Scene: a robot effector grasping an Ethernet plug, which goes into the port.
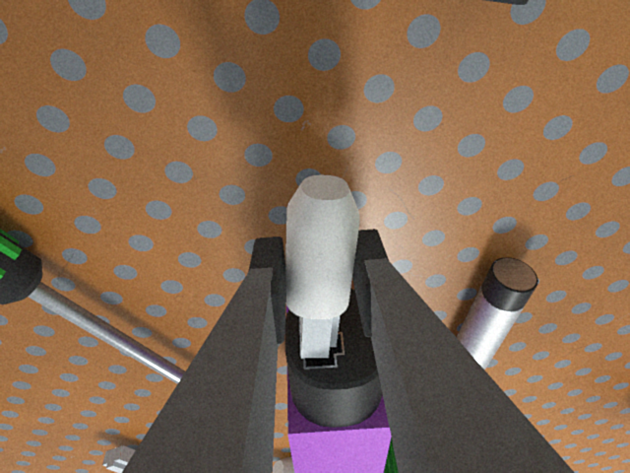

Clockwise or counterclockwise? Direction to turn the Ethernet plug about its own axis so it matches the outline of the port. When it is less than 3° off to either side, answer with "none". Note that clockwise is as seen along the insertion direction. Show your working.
Across its tip, its midline runs from [295, 339] to [330, 339]
Matched to the port, that would run from [295, 339] to [330, 339]
So it's rolled about 0°
=> none

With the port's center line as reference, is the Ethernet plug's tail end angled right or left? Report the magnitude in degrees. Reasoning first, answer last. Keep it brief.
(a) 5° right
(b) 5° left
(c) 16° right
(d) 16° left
Tip at [313, 339]
30 mm back along its center line: [320, 246]
If it were straight, that would be at [308, 260]
The difference has a component of 12.8 px right
At about 4.76 px/mm, that's 12.8 / 4.76 = 2.7 mm
Its tail end leans asin(2.7 / 30) = 5° that way, so its tip points left
=> a

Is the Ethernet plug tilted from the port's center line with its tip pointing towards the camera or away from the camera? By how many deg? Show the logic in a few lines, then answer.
If it were straight, the Ethernet plug would be seen about 32° from end-on
It's seen about 40° from end-on
Its tail end leans 40 - 32 = 8° away from the camera, so its tip points towards the camera
=> Towards, 8°

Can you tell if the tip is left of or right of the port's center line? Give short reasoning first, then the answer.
Tip at [313, 339], port at [318, 344]
Gap along the axis ≈ 2.5 mm
Pushed straight in, it lands at [313, 345]
Its miss has a component of 5.3 px left
Scale that way ≈ 3.9 px/mm
Offset = 5.3 / 3.9 = 1.4 mm
=> Left

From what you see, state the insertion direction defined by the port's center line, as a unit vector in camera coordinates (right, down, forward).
[0.03, 0.70, 0.71]
